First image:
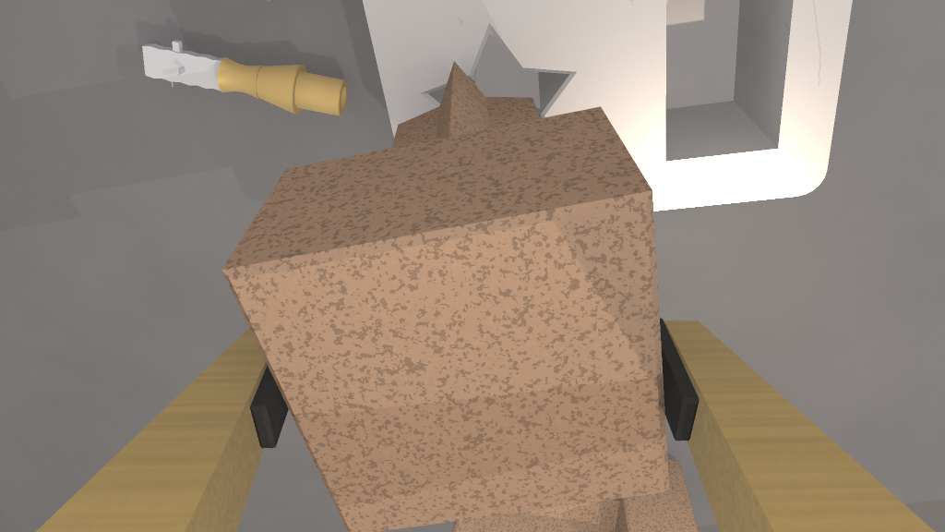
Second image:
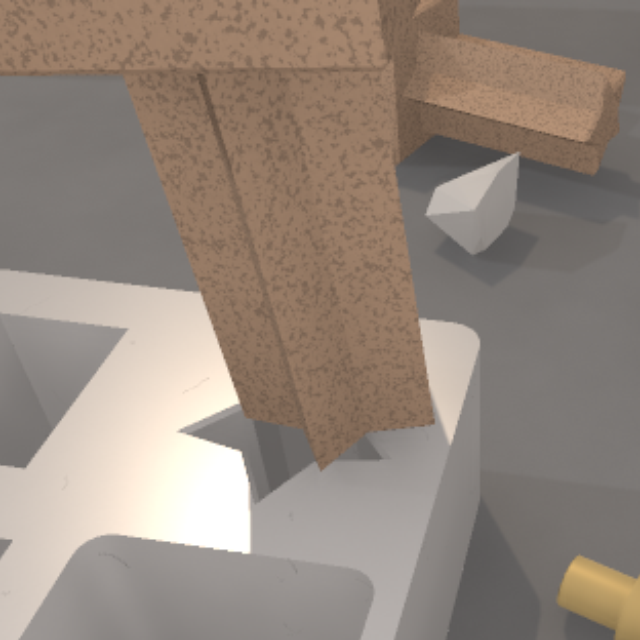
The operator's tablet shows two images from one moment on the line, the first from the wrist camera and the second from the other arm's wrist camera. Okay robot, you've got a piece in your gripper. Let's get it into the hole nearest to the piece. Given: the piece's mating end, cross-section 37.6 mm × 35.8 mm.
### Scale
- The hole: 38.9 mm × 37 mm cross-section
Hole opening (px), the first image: (500, 107)
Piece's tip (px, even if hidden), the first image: (469, 130)
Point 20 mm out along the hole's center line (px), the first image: (497, 133)
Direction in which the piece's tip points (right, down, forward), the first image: [-0.01, -0.52, 0.86]
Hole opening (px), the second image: (294, 420)
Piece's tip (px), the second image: (347, 404)
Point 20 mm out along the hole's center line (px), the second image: (278, 339)
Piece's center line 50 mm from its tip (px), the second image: (289, 166)
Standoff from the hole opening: 1.5 mm
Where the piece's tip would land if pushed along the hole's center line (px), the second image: (348, 410)
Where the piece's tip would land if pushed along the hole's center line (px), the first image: (469, 129)

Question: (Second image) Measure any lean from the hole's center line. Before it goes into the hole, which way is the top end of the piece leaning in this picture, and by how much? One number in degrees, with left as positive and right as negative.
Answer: 4°

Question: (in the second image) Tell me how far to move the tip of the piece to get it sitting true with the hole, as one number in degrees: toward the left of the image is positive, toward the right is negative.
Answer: 4°

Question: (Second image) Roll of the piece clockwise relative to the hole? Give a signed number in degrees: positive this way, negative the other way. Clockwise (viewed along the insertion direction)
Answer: -3

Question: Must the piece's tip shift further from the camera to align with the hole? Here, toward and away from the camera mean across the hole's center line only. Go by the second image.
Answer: No

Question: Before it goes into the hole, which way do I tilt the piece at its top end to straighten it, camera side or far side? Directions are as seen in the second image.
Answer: Camera side
